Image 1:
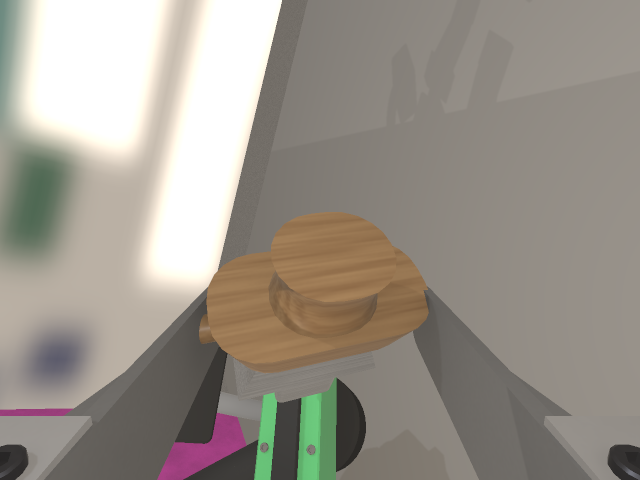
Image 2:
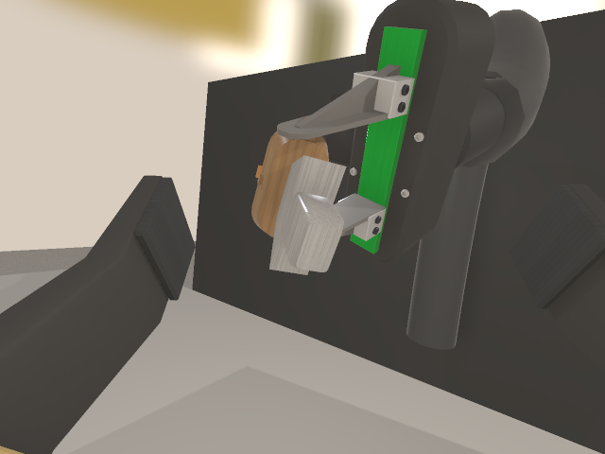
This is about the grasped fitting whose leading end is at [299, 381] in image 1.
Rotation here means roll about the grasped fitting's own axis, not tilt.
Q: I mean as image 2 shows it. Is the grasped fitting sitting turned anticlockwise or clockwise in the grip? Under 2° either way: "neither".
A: clockwise
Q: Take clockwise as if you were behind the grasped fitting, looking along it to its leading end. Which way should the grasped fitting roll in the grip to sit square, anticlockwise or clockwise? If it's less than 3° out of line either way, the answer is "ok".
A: clockwise
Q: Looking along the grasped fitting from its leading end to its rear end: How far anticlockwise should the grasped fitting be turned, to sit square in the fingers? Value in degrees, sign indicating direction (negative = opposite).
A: 16
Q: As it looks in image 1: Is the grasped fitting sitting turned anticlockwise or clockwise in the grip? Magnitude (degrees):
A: anticlockwise, 16°
